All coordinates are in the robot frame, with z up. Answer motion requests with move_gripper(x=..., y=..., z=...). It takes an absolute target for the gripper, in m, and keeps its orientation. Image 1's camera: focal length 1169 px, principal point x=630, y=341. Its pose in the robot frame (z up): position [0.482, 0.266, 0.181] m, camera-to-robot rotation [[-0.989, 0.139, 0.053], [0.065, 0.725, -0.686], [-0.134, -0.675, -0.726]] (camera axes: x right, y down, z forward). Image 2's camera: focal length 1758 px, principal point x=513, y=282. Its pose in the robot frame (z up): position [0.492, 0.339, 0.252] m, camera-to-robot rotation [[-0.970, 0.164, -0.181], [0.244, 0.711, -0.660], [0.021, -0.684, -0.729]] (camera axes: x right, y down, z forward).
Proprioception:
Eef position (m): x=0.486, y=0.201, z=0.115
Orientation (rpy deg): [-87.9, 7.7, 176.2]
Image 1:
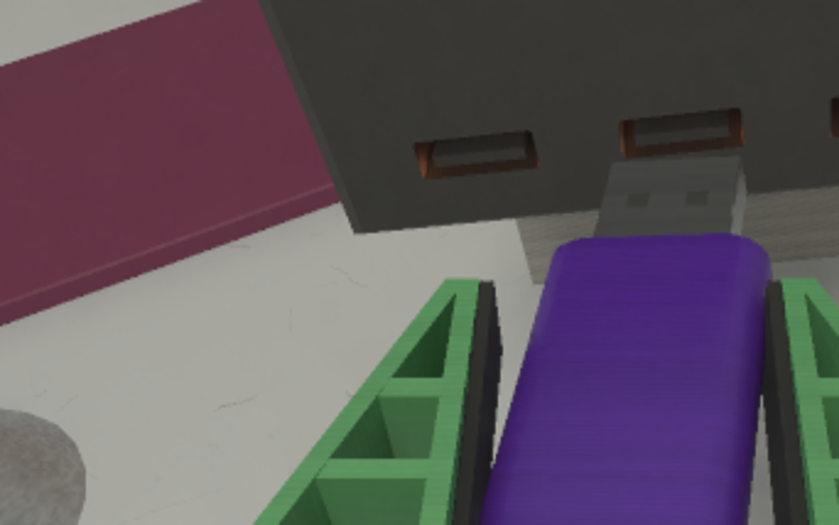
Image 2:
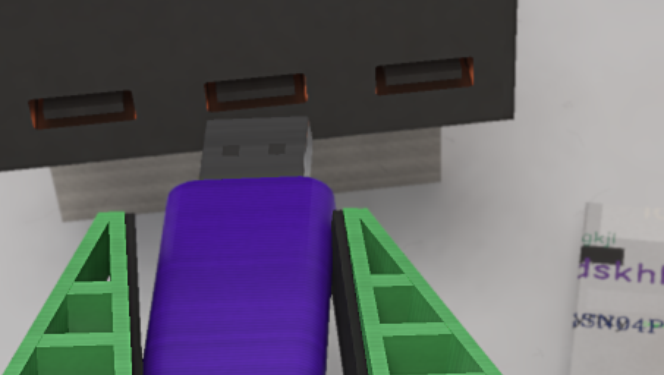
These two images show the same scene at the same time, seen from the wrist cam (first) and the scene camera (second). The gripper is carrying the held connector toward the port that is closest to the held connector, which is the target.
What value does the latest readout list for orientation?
[-87.9, 7.7, 176.2]
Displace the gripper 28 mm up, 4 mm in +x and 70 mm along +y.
move_gripper(x=0.490, y=0.271, z=0.143)
